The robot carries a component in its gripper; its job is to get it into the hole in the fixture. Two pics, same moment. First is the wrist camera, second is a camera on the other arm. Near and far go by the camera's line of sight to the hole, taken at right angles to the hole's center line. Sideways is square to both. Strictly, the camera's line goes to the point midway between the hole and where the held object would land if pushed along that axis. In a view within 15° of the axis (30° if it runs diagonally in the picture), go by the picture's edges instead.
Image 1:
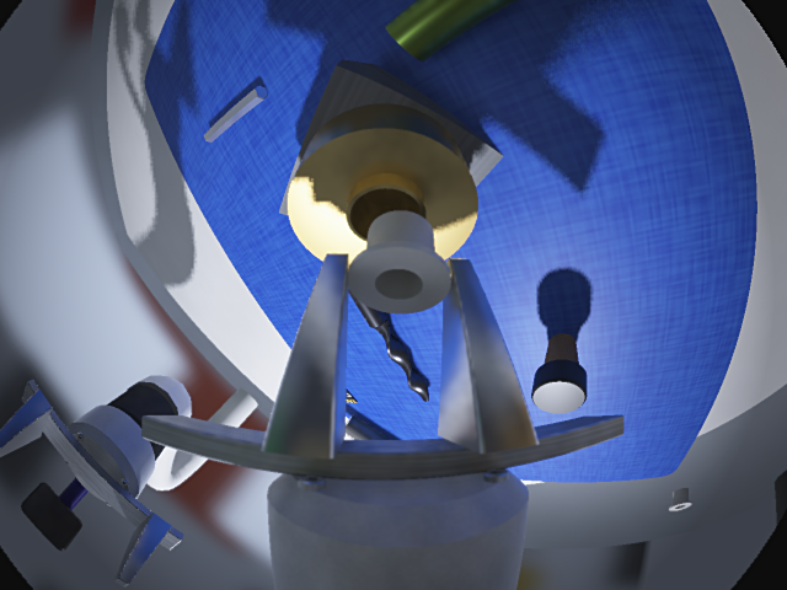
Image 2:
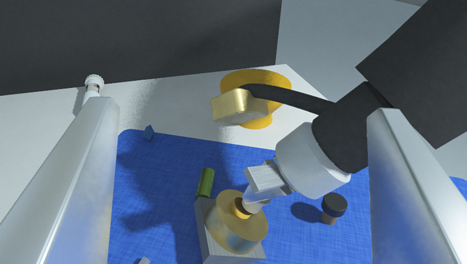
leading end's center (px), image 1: (401, 237)
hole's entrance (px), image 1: (386, 218)
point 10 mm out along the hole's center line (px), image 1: (386, 242)
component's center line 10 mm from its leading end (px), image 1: (400, 261)
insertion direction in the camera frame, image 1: [0.00, -0.81, 0.59]
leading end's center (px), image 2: (250, 205)
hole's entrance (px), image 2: (243, 205)
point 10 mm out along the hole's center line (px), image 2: (248, 198)
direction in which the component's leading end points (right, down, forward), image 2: [-0.44, 0.78, 0.44]
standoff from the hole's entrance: 3.4 mm
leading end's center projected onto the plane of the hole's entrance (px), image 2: (248, 207)
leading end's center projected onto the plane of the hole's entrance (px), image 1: (400, 229)
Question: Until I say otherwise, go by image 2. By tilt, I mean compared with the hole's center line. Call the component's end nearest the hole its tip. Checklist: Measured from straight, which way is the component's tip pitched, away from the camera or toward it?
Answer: The tip is pitched 3° away from the camera.
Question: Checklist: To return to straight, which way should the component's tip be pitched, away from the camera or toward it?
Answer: The tip should be pitched 3° toward the camera.
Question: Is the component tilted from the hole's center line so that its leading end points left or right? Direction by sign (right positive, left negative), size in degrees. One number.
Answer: +4
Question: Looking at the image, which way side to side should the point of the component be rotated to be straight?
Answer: Left
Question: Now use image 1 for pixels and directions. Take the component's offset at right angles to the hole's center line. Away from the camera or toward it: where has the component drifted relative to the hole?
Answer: Away from it
